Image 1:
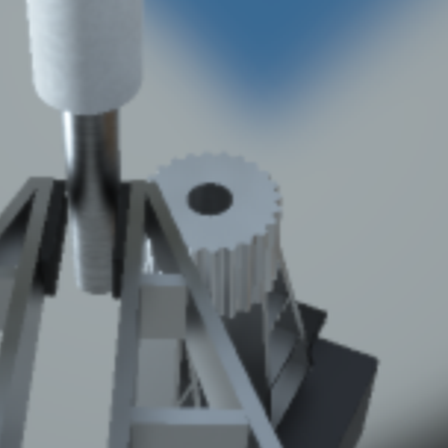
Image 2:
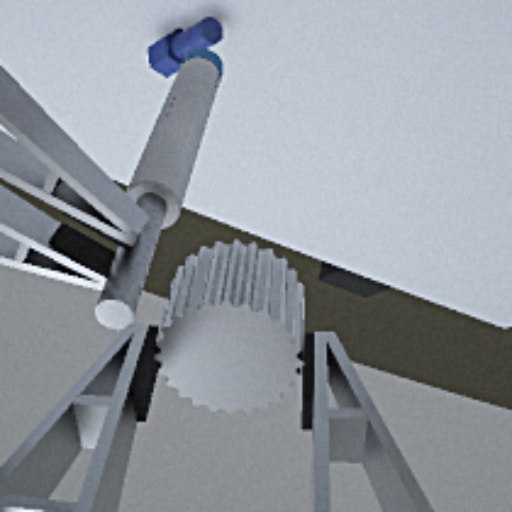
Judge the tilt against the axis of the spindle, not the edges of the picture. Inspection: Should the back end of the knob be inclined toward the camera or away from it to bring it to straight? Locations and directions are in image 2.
The back end should be inclined 3° away from the camera.

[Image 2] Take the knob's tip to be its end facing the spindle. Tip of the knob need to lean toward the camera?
Yes

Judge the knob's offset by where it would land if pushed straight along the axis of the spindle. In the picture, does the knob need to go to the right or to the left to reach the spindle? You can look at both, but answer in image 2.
It needs to go to the left.

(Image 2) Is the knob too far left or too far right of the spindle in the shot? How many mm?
Right, 22.6 mm

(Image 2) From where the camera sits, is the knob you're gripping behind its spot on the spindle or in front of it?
In front

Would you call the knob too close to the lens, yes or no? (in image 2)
Yes

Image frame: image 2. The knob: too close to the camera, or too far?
Too close
